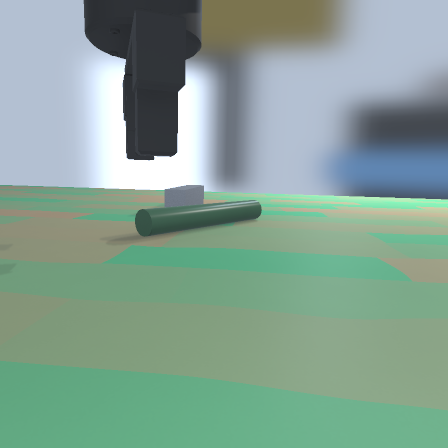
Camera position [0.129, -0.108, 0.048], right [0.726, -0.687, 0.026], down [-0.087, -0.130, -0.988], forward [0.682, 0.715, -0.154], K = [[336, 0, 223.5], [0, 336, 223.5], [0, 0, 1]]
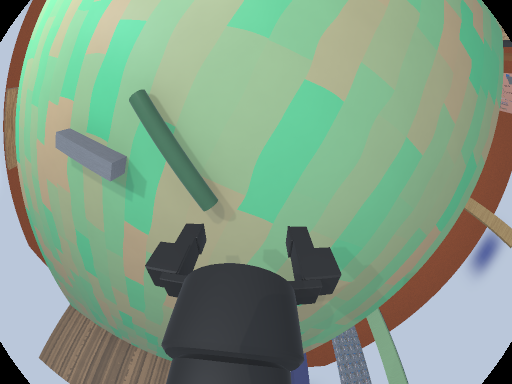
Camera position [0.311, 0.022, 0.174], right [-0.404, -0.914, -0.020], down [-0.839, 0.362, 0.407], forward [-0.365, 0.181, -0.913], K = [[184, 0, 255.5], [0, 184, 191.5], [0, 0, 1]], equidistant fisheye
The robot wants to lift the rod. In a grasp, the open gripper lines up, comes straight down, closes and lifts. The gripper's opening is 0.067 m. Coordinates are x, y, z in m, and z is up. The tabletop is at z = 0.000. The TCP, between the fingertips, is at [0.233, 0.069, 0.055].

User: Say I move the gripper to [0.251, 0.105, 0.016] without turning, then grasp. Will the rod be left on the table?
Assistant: Yes
